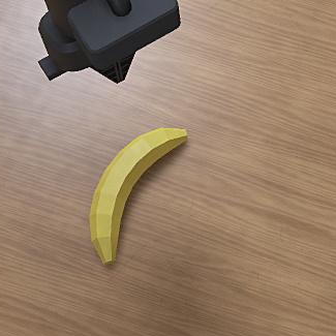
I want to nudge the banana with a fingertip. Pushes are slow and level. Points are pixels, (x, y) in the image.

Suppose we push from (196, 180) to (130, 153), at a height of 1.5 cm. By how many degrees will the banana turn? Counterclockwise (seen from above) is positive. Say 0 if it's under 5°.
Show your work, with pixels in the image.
In the image, it goes mostly left.
The center of mass is at (125, 182).
The push's line passes above the center of mass.
Pushing left, above the center of mass, turns it counterclockwise.
Answer: 24
